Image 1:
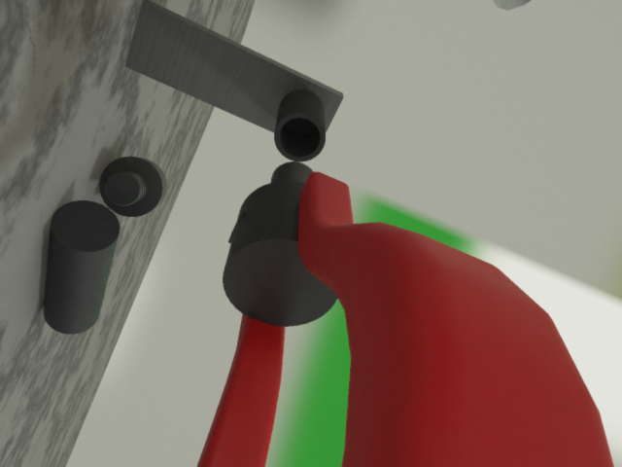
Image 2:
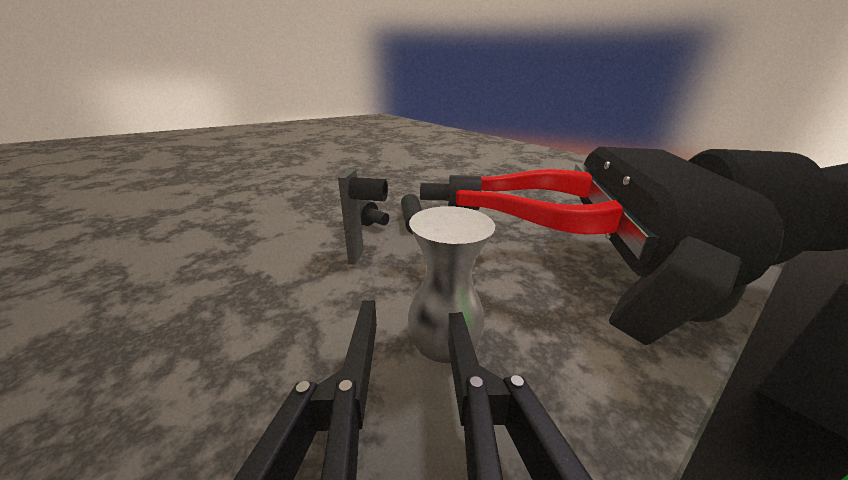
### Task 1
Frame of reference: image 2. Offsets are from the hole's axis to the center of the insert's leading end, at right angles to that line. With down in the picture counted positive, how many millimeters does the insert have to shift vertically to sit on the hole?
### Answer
1.1 mm
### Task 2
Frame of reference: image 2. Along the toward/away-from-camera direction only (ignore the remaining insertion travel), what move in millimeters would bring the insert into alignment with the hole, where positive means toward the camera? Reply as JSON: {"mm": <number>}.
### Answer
{"mm": 2.5}
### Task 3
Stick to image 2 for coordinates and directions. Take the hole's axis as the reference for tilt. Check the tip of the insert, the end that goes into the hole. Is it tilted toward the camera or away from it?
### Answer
Toward the camera
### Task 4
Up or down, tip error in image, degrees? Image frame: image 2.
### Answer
Down 2°
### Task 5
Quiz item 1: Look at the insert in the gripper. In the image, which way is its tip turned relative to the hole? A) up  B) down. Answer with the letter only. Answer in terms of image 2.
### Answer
B
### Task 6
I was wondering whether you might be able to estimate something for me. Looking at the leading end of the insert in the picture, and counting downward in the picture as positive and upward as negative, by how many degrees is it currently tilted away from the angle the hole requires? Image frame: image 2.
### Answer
+2°
